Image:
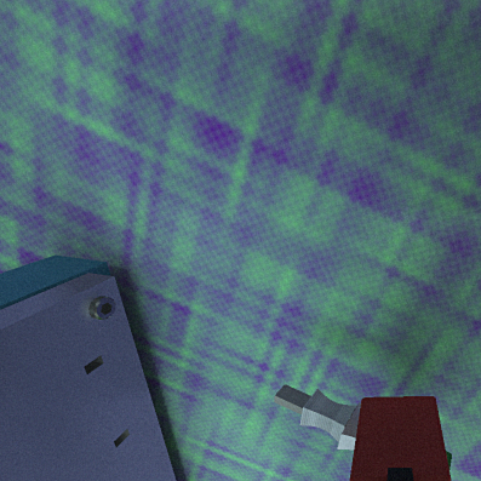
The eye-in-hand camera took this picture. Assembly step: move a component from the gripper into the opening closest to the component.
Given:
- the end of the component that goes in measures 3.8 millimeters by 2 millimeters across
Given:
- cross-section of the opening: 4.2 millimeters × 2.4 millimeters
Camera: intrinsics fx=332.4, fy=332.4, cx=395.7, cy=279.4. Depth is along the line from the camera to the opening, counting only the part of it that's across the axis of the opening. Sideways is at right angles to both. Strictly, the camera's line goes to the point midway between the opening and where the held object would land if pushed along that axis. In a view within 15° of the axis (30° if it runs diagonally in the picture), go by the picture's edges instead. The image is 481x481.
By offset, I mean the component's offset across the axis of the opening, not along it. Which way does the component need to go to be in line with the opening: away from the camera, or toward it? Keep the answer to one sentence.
It needs to go away from the camera.
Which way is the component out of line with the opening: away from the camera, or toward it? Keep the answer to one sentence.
It is out of line toward the camera.
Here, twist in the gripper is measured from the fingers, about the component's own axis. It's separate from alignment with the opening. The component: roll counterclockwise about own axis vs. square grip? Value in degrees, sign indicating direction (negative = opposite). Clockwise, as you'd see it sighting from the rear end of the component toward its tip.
4.7
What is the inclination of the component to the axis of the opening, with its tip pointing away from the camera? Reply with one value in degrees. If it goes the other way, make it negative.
0.5
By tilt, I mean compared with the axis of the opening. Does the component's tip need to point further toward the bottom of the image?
Yes
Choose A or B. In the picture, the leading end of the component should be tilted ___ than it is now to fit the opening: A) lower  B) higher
A
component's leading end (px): [279, 392]
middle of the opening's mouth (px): [94, 364]
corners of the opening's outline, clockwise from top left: [83, 366], [100, 355], [103, 363], [87, 374]
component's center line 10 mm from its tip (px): [319, 411]
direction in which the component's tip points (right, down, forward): [-0.93, -0.34, 0.16]
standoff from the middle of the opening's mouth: 45 mm
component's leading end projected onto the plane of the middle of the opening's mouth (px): [90, 363]
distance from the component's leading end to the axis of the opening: 1 mm
